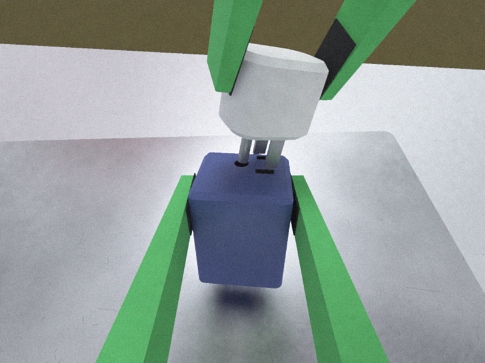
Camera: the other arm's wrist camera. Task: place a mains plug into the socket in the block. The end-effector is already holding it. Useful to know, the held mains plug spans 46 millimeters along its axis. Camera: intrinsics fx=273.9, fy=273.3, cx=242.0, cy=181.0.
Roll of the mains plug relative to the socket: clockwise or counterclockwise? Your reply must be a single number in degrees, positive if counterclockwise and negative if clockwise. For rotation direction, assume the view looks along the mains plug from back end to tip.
+27
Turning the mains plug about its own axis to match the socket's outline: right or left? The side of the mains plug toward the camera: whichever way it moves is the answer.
Left
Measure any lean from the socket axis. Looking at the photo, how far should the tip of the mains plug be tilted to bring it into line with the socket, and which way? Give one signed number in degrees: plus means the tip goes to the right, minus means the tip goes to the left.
10°
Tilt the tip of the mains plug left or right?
Right
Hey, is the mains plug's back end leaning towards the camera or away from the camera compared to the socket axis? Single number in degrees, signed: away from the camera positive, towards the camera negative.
+1
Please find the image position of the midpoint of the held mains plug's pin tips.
(254, 160)
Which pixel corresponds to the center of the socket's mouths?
(254, 163)
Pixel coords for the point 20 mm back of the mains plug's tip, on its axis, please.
(264, 119)
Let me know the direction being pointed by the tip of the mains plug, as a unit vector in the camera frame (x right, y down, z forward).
[-0.18, 0.82, 0.55]
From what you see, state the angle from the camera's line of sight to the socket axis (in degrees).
60
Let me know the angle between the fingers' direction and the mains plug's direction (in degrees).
22
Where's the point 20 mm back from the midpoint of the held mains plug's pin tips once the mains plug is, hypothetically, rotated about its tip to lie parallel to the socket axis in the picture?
(255, 118)
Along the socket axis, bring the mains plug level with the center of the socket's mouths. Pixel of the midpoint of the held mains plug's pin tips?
(254, 166)
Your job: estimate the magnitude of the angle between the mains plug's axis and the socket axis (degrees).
10
